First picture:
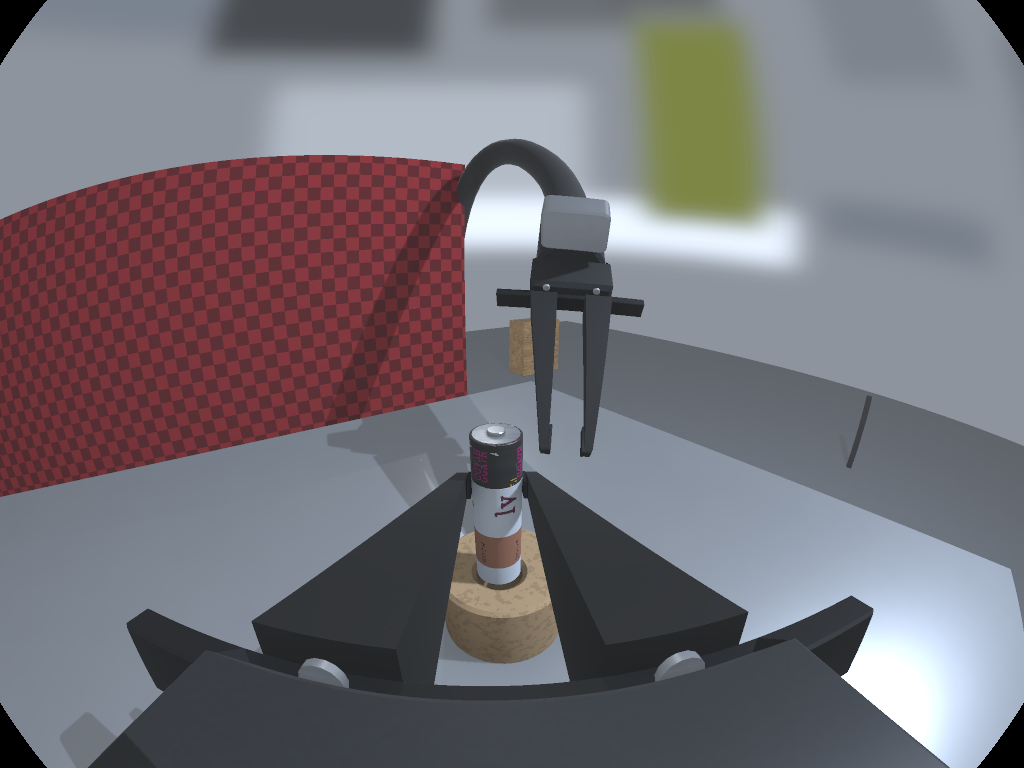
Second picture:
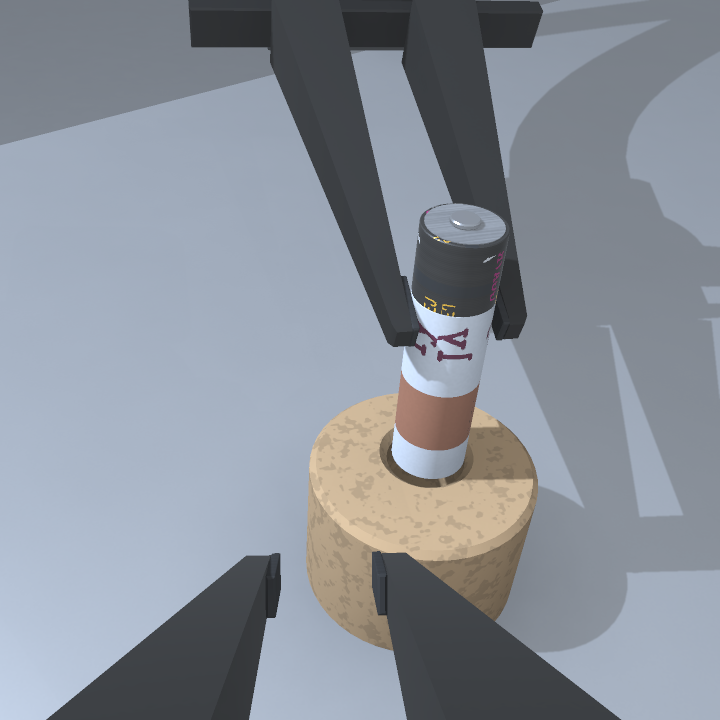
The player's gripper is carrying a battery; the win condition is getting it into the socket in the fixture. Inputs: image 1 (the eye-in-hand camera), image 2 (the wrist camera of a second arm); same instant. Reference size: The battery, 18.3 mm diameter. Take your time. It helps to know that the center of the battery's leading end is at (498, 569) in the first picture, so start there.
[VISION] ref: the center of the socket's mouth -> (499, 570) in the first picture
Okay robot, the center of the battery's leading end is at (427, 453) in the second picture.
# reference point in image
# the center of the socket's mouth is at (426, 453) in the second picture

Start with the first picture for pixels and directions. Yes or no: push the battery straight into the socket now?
Yes. It's lined up and straight, so push it straight in.
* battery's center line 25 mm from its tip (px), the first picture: (497, 525)
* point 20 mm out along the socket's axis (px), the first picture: (498, 535)
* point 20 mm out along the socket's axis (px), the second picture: (435, 392)
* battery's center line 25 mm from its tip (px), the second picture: (440, 376)
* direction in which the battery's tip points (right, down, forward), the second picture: [-0.06, 0.78, 0.62]
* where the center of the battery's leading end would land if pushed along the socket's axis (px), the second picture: (427, 453)
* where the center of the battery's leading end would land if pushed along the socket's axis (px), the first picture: (498, 569)
